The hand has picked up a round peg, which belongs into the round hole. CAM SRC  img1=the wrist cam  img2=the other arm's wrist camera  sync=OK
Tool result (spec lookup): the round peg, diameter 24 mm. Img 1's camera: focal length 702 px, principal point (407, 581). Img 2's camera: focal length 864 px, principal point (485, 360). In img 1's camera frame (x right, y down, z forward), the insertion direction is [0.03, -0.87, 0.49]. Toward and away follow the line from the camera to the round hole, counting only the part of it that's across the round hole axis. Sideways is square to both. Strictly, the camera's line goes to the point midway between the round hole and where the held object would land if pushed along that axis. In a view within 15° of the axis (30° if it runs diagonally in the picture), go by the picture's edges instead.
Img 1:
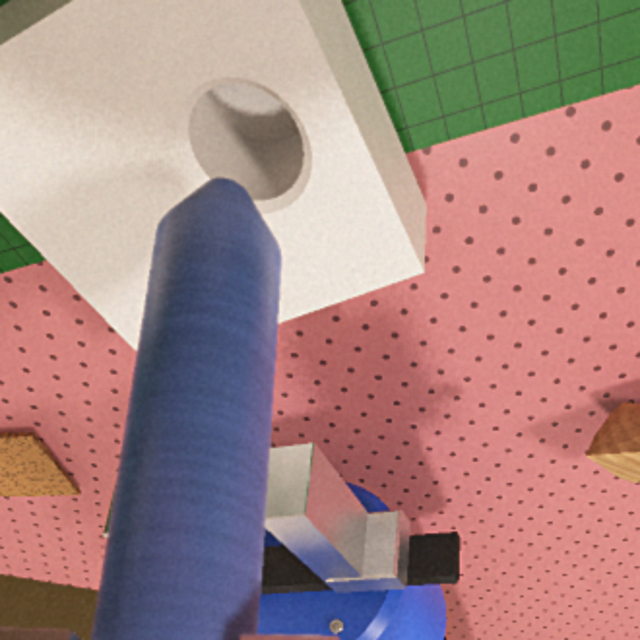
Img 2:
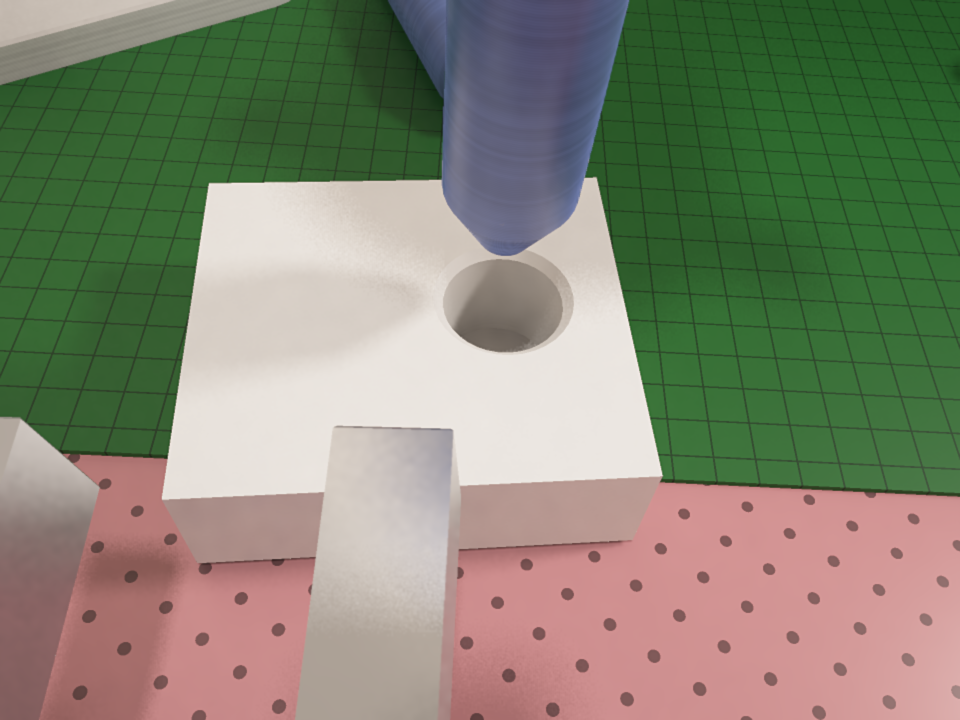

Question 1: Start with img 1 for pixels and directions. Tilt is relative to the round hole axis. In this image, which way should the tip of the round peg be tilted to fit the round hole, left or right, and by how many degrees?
Right, 6 degrees
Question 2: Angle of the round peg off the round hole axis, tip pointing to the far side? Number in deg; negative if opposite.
-5
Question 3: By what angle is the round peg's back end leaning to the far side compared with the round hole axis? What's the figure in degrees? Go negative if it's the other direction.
5
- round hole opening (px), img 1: (245, 151)
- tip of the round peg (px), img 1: (225, 200)
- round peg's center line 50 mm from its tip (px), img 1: (203, 405)
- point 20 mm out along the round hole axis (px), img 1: (231, 208)
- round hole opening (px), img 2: (503, 297)
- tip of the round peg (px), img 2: (504, 233)
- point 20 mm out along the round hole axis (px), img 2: (511, 228)
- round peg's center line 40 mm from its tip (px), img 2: (526, 70)
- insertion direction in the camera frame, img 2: [-0.05, 0.58, 0.81]
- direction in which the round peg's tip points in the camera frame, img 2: [-0.06, 0.47, 0.88]
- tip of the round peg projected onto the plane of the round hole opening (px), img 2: (498, 295)
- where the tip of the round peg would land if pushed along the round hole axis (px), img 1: (239, 149)
